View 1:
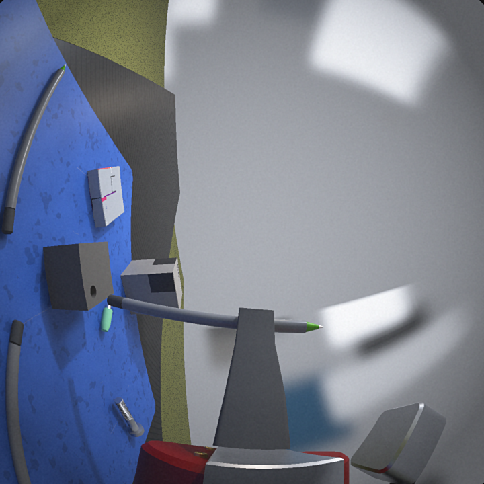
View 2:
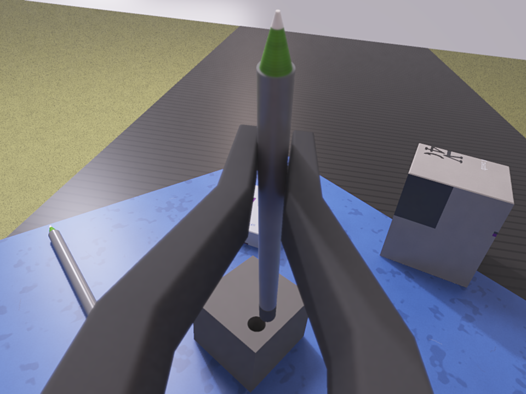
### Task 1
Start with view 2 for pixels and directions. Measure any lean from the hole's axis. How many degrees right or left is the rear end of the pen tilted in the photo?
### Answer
3° left.
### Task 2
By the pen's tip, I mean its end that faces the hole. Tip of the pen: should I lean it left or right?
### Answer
Left.
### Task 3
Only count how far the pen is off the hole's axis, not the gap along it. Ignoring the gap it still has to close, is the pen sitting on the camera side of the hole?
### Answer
Yes
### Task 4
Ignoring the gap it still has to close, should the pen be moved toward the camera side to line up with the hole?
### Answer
No
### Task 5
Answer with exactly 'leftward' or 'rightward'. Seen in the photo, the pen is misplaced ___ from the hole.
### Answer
rightward
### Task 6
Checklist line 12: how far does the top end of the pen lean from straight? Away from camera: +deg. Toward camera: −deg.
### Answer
-17°
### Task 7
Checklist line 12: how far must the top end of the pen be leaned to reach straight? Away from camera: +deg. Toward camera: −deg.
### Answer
17°
